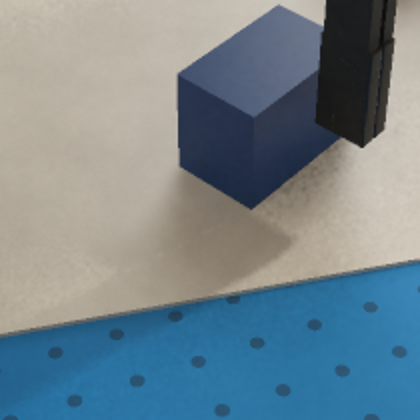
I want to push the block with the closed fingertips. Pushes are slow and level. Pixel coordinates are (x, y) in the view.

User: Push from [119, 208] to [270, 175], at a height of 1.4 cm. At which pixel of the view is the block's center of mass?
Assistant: [265, 105]

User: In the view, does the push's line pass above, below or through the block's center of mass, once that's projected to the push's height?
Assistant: Below it

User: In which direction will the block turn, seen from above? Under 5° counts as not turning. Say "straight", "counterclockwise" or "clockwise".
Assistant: counterclockwise
